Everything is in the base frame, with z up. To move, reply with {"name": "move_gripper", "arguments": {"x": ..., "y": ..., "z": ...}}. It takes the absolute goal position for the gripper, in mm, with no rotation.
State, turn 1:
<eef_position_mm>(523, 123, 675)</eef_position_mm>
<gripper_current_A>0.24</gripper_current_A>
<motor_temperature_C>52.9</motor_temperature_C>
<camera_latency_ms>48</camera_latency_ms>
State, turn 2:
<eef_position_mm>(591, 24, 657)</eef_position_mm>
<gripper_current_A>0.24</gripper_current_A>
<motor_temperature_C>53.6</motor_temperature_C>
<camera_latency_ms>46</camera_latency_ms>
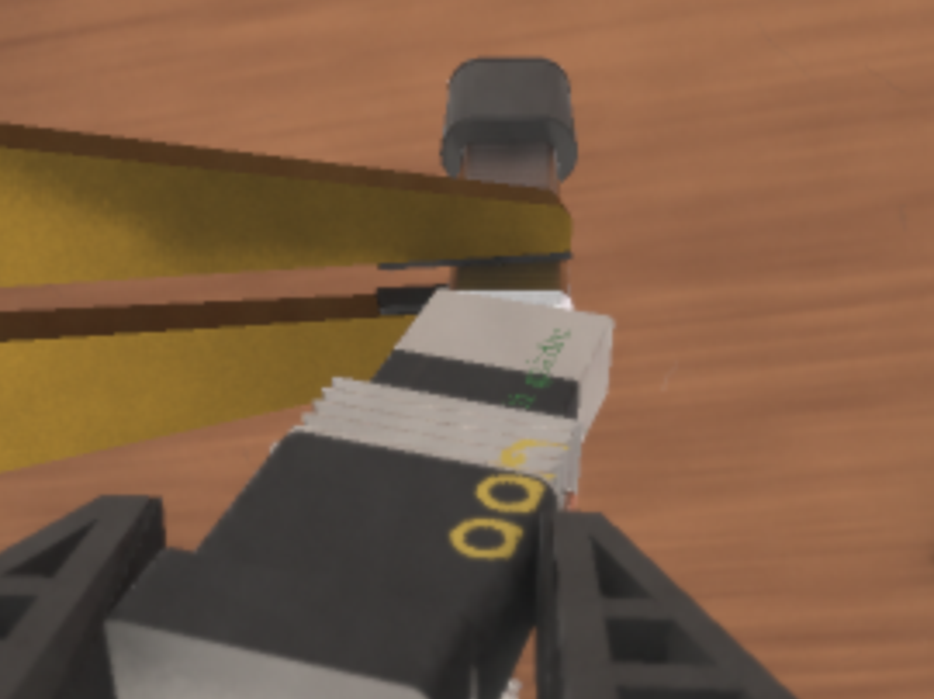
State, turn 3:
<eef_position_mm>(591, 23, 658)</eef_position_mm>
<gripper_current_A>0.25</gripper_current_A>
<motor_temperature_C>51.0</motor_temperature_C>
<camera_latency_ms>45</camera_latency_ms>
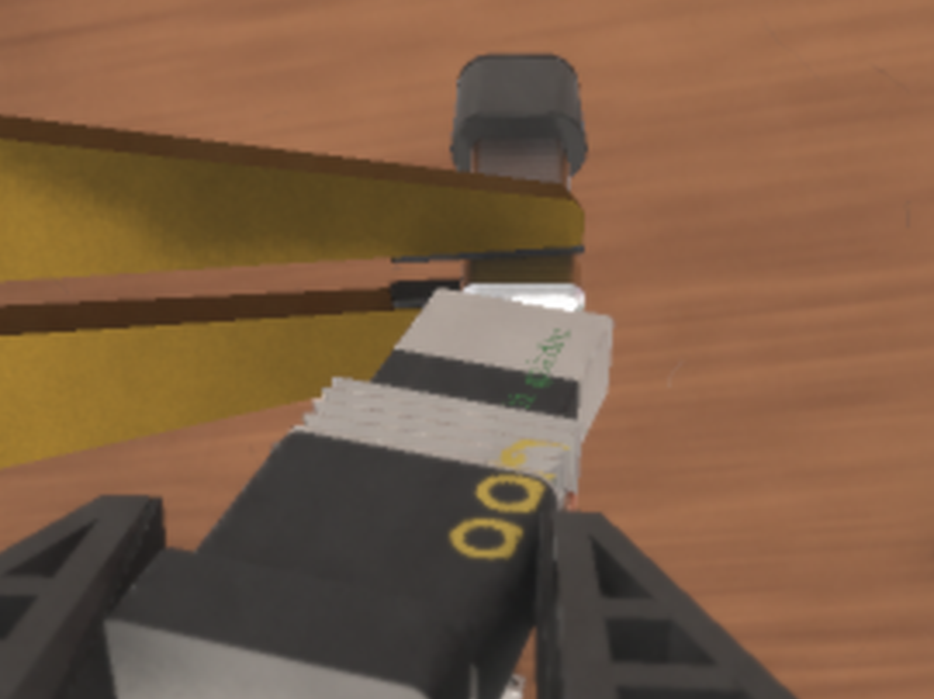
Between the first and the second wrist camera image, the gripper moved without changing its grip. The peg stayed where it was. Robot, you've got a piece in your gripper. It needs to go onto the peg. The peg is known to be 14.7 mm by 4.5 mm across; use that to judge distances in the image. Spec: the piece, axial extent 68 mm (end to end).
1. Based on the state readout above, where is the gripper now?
(591, 23, 658)
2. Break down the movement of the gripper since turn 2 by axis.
(0, -1, 1)
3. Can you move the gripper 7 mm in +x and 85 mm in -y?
{"name": "move_gripper", "arguments": {"x": 598, "y": -62, "z": 658}}
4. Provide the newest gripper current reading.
0.25 A
